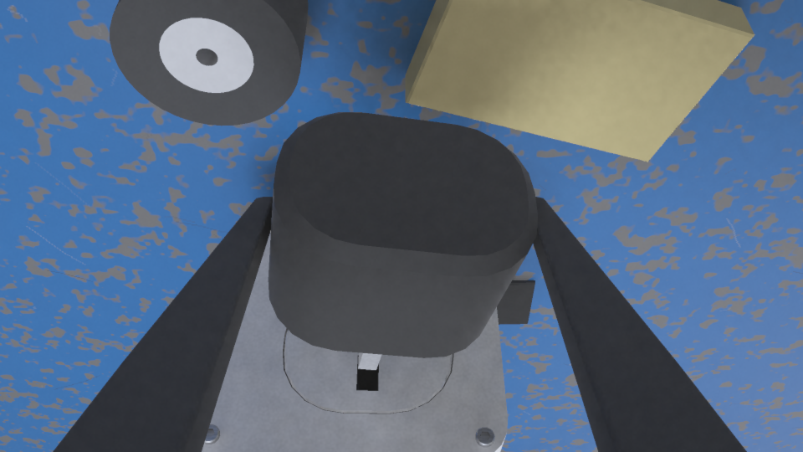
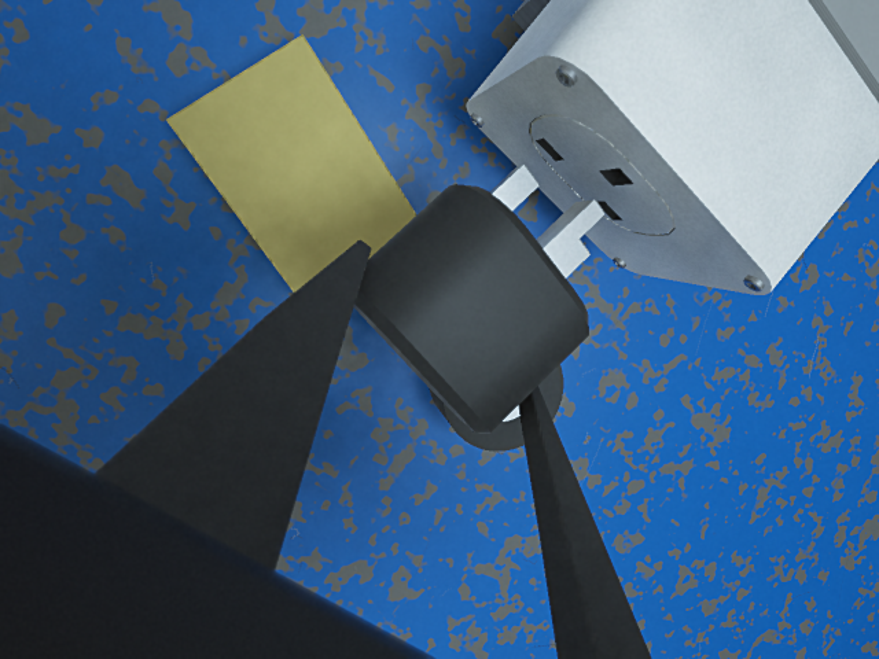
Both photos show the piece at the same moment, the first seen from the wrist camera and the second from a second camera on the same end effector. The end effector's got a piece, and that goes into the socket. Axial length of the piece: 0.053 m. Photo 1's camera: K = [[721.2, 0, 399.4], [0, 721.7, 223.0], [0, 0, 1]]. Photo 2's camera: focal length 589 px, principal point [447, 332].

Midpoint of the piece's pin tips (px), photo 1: [368, 323]
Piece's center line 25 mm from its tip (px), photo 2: [498, 280]
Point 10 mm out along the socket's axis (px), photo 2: [571, 212]
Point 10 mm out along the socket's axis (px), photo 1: [368, 322]
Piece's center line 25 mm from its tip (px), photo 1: [385, 265]
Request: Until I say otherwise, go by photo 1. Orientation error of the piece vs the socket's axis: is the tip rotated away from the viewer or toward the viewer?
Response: Away
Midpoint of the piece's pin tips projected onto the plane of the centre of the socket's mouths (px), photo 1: [368, 342]
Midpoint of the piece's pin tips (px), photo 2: [574, 208]
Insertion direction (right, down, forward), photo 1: [-0.02, 0.63, 0.78]
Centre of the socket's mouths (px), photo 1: [368, 344]
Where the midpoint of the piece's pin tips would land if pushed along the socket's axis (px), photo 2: [598, 179]
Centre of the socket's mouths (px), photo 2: [598, 179]
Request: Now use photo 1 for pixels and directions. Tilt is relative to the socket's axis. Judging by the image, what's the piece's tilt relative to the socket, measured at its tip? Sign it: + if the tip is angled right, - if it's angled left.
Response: -8.5°
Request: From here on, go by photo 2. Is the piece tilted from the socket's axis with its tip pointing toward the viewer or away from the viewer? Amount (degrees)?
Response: Away, 6.2°
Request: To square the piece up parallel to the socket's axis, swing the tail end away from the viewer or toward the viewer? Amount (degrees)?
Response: Away, 6.2°
